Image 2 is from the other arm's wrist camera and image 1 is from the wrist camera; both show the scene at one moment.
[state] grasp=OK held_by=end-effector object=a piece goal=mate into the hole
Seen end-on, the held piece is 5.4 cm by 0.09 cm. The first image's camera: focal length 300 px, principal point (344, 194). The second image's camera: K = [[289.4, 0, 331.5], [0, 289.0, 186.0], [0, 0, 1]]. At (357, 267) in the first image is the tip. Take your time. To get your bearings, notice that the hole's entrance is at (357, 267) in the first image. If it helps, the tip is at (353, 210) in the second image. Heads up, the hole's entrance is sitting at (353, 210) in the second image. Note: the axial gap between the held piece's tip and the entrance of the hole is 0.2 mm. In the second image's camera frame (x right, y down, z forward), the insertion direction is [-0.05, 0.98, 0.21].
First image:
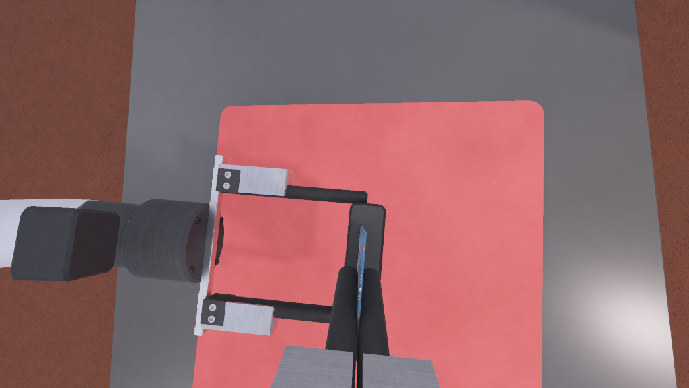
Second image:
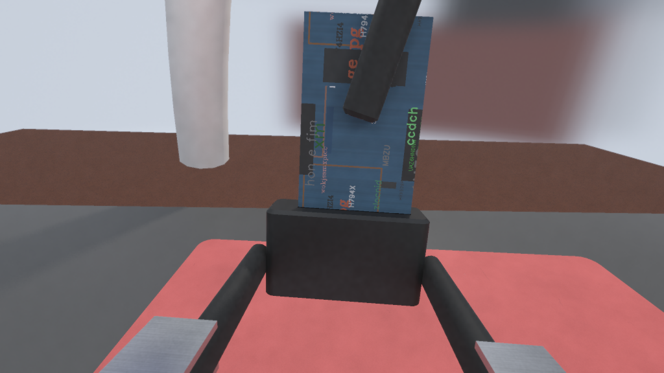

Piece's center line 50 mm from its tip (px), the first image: (358, 286)
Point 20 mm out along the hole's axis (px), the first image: (357, 273)
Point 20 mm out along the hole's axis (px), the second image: (356, 169)
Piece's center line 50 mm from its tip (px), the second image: (361, 103)
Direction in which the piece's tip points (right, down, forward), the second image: [-0.05, 0.98, 0.21]
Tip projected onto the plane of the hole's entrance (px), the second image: (353, 210)
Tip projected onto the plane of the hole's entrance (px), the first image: (357, 267)
